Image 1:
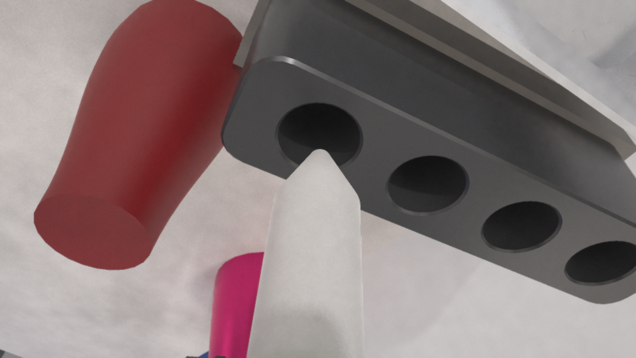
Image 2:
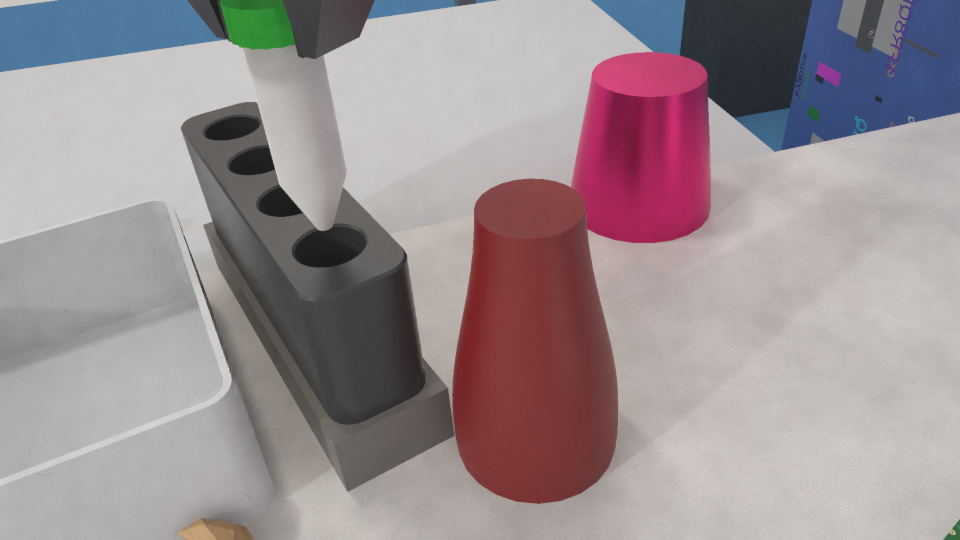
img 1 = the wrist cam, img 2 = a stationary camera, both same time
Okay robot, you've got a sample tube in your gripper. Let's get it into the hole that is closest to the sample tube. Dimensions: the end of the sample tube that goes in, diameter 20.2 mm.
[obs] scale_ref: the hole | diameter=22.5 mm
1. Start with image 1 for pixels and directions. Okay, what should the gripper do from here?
It's lined up and straight, so guide it straight in.
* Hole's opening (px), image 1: (318, 140)
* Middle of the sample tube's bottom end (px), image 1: (320, 156)
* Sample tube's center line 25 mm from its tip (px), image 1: (315, 228)
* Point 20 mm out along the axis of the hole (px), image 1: (314, 190)
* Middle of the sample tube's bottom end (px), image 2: (324, 226)
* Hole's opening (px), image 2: (329, 244)
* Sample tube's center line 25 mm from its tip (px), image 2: (308, 155)
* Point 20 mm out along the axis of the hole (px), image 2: (317, 190)
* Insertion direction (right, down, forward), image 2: [0.07, 0.79, 0.61]
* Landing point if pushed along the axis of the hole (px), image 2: (328, 243)
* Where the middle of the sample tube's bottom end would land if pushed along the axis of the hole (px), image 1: (321, 141)
